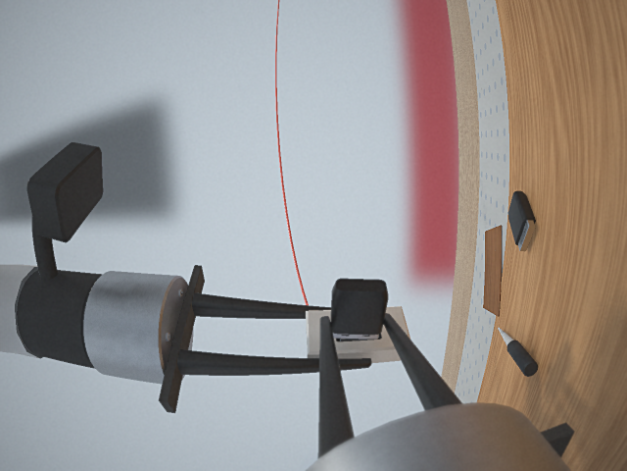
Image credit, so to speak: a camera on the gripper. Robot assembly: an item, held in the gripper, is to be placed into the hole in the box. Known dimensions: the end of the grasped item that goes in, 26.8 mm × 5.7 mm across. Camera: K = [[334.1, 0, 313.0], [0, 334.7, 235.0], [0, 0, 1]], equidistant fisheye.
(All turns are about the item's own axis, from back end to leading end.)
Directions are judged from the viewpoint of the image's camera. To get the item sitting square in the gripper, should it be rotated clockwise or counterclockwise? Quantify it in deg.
counterclockwise, 6°
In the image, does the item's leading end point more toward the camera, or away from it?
away
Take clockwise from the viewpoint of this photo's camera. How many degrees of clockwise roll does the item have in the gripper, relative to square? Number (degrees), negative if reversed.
6
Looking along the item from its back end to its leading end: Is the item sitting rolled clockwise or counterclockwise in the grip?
clockwise
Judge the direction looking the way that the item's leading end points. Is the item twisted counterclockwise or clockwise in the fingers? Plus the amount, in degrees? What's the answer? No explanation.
clockwise, 6°
